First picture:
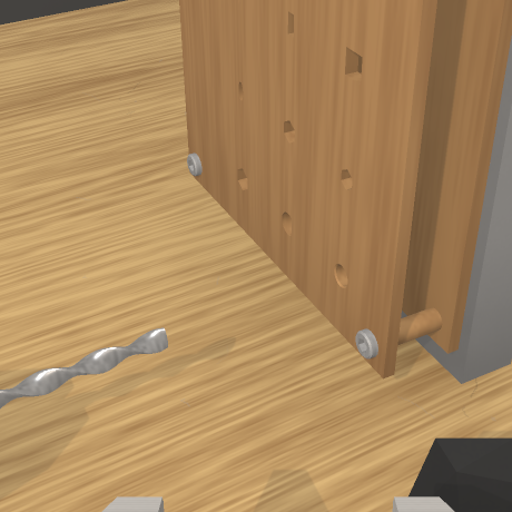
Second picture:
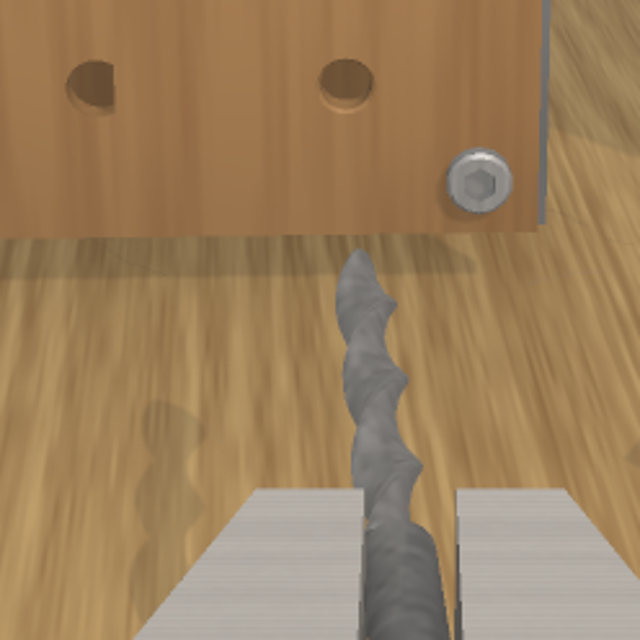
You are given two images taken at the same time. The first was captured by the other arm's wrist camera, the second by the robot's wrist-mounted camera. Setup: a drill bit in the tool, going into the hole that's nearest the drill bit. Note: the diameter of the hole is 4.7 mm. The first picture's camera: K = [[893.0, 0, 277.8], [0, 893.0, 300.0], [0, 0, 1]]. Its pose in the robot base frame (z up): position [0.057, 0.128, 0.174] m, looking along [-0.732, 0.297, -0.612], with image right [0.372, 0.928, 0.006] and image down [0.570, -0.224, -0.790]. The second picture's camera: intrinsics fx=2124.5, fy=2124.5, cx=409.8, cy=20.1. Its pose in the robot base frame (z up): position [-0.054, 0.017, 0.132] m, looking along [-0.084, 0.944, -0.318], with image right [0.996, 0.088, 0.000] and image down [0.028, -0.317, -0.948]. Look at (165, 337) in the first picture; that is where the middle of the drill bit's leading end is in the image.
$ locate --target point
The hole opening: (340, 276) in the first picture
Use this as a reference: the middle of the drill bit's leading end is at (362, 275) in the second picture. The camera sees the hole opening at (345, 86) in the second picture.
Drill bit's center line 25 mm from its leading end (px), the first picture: (37, 384)
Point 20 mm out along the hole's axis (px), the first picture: (254, 304)
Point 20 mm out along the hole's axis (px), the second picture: (346, 171)
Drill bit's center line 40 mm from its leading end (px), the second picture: (402, 592)
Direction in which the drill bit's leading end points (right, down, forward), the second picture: [-0.08, -0.32, 0.94]
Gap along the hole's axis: 4.0 cm
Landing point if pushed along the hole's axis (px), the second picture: (357, 85)
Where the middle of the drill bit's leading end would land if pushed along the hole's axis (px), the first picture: (343, 278)

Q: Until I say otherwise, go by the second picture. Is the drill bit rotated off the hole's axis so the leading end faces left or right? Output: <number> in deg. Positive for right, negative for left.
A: -3

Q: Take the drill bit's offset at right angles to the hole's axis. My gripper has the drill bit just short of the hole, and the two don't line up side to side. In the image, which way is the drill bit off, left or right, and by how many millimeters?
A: Right, 1 mm

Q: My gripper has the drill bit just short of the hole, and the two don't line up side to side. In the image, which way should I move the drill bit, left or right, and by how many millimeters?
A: Left, 1 mm

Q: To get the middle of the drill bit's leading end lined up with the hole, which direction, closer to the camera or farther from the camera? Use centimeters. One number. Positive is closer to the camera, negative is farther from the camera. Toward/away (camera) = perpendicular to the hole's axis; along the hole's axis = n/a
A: 0.0

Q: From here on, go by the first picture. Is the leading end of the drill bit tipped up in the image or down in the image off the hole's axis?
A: Up

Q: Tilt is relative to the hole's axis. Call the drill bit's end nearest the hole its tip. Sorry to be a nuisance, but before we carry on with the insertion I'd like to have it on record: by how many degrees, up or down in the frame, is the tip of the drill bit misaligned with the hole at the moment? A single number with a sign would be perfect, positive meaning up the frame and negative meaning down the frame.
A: +2°
